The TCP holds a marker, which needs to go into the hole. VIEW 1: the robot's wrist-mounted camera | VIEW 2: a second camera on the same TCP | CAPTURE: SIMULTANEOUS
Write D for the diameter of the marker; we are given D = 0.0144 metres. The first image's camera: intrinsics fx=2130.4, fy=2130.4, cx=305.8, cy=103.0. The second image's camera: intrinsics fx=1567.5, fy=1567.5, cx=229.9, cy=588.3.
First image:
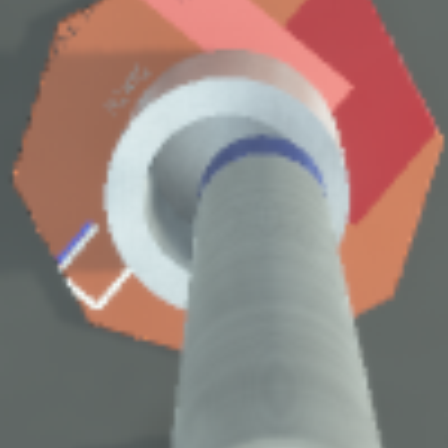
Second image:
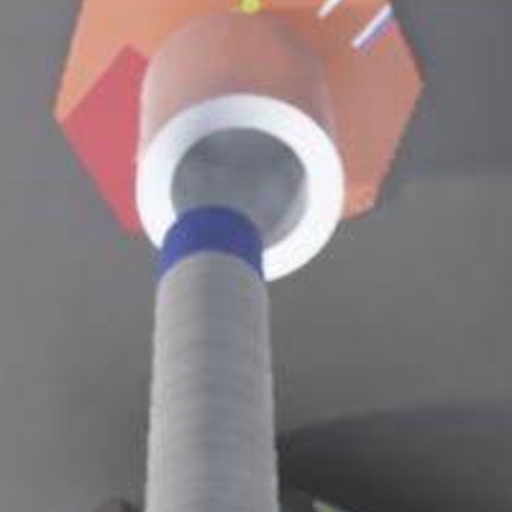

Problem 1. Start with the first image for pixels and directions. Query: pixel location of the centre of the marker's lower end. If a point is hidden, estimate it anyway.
(261, 196)

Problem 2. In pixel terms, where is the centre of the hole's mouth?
(227, 198)

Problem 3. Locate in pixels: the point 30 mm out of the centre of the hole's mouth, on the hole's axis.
(222, 250)

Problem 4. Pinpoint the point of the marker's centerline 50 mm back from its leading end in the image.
(267, 299)

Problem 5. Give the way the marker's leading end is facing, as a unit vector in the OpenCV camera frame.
[-0.03, -0.14, 0.99]

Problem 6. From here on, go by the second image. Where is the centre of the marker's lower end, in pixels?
(212, 249)

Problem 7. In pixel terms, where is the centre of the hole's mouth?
(240, 193)

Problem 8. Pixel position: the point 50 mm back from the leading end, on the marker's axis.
(212, 470)

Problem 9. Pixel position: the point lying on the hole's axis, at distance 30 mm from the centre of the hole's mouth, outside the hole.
(246, 305)

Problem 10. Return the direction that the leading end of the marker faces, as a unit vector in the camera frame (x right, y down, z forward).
[-0.01, -0.66, 0.75]

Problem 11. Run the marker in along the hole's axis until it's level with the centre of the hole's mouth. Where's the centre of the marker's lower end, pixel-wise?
(211, 208)

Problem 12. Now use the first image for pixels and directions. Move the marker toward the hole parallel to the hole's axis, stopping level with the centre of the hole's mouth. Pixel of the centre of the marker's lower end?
(262, 178)

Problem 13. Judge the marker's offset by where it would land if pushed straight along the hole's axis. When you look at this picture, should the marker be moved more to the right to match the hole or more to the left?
left

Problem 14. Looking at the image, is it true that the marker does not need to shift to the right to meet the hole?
Yes

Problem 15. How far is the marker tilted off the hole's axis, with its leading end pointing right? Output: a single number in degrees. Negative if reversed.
-0.8

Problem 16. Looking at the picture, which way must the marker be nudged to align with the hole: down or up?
Down

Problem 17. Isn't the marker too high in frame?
Yes

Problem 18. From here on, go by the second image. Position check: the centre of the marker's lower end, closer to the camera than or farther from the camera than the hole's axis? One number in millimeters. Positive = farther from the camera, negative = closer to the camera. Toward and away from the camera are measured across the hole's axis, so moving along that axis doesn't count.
2.2

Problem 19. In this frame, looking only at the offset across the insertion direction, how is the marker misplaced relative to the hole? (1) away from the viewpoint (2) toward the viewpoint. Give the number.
1

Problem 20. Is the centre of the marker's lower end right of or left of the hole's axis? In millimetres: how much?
left, 4.2 mm
